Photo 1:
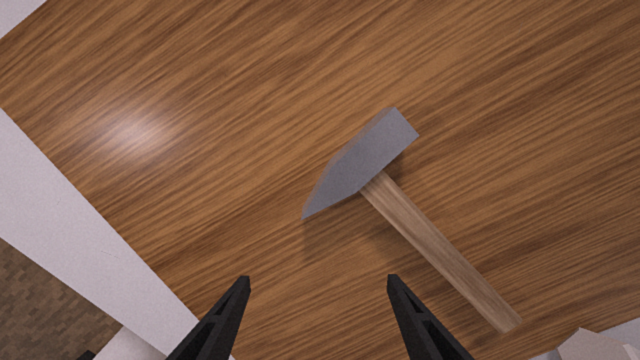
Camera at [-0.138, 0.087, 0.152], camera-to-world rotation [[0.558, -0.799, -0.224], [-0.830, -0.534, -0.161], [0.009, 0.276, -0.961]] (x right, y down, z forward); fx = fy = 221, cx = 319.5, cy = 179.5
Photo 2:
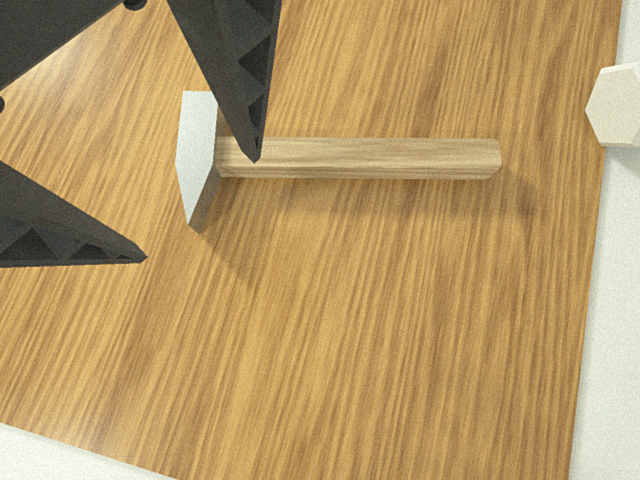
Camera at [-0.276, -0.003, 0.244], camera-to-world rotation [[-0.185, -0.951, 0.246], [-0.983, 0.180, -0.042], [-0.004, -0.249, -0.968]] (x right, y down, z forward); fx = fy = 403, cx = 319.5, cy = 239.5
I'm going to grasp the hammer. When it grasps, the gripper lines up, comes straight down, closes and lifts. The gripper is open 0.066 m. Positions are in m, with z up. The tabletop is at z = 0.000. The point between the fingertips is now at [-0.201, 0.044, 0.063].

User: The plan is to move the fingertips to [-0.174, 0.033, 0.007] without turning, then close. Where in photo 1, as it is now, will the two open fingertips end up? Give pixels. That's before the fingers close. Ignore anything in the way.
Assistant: [305, 205] and [399, 205]

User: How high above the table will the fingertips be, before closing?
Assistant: 0.007 m

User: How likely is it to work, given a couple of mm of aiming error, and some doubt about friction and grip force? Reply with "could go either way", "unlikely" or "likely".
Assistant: unlikely
